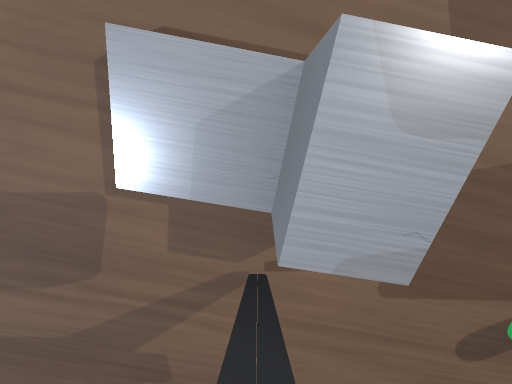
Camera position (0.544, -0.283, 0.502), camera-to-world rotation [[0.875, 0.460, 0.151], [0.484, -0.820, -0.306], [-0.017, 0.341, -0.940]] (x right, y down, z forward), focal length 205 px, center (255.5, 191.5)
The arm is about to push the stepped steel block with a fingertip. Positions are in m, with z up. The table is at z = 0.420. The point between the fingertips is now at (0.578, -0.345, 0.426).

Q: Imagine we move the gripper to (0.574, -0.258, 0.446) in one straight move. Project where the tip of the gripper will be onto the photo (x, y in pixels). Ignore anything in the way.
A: (417, 83)

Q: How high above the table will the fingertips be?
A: 0.026 m

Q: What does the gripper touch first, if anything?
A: The stepped steel block
